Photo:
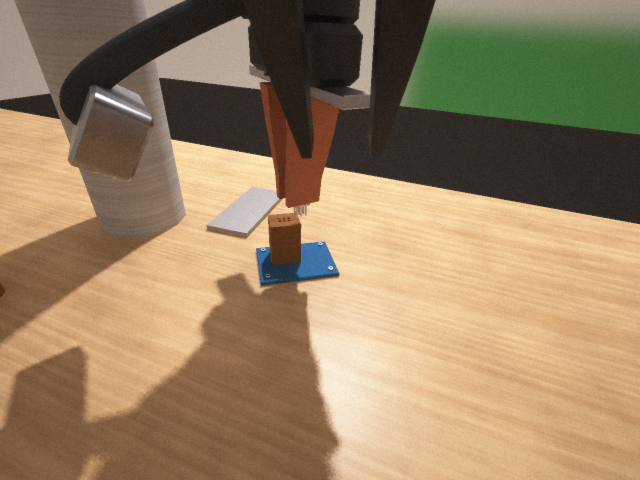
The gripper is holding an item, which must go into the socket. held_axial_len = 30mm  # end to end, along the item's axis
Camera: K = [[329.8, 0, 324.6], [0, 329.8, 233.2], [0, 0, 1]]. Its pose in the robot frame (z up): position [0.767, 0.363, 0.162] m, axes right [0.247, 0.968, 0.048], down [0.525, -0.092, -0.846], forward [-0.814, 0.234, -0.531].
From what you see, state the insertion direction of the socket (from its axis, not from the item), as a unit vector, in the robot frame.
[0.00, 0.00, -1.00]

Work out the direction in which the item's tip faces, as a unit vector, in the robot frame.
[0.13, 0.00, -0.99]

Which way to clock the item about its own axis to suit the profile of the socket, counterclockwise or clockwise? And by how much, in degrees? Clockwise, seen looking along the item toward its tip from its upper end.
Unclear from this view: somewhere between 51.0° clockwise and 10.0° clockwise. A closer look or another angle would help.

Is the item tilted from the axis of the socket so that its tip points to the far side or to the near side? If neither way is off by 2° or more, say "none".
Near side

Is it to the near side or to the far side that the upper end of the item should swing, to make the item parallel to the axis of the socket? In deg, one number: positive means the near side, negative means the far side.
+7.4

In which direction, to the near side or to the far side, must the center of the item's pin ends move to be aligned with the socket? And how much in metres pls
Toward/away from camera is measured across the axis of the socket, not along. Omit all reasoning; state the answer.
0.0090 m to the far side

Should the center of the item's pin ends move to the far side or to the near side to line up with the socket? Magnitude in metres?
0.0090 m to the far side

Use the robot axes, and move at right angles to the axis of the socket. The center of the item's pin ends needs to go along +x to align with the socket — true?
No

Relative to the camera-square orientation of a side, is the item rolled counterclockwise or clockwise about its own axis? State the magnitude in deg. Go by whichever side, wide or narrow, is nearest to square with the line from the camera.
Unclear from this view: probably between 3.0° clockwise and 39.0° counterclockwise. I'd look again from closer, or from another side.
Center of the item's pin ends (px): (300, 215)
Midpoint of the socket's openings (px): (284, 219)
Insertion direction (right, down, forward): [-0.05, 0.85, 0.53]
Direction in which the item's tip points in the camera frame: [-0.01, 0.91, 0.42]
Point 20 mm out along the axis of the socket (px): (283, 195)
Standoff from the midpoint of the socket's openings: 0.0087 m
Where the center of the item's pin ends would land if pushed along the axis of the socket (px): (300, 225)
